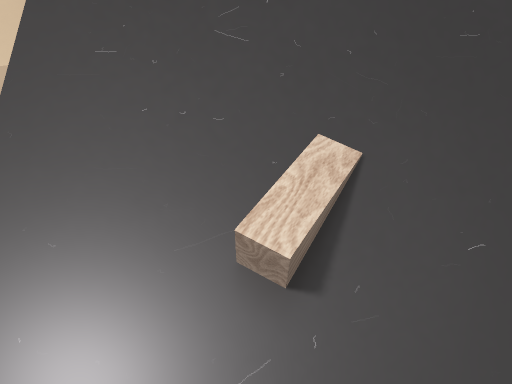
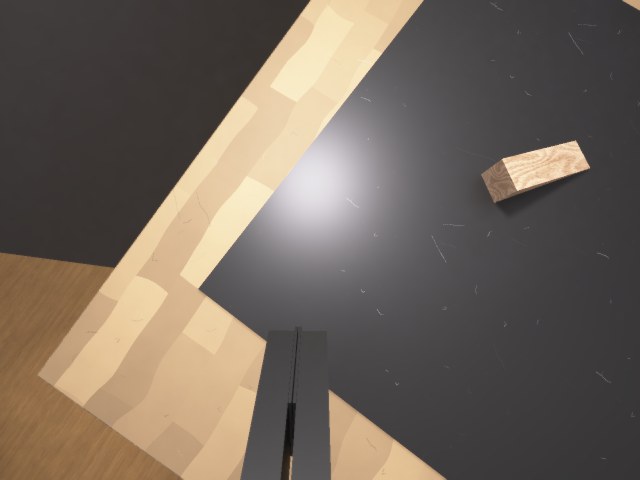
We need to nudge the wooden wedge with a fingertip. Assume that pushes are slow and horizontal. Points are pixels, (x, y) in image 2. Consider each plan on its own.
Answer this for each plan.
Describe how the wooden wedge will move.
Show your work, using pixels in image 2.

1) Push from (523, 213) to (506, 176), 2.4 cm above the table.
Center of mass: (529, 171)
Looking along the push, its line passes 3.0 cm left of the center of mass.
Pushing on the left turns it clockwise.
Answer: It slides, and turns clockwise by about 25° (seen from above).

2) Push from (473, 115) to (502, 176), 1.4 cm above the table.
Center of mass: (529, 171)
Looking along the push, its line passes 2.6 cm right of the center of mass.
Pushing on the right turns it counterclockwise.
Answer: It slides, and turns counterclockwise by about 45° (seen from above).

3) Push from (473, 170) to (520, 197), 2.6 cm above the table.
Center of mass: (529, 171)
Looking along the push, its line passes 3.4 cm right of the center of mass.
Pushing on the right turns it counterclockwise.
Answer: It slides, and turns counterclockwise by about 20° (seen from above).
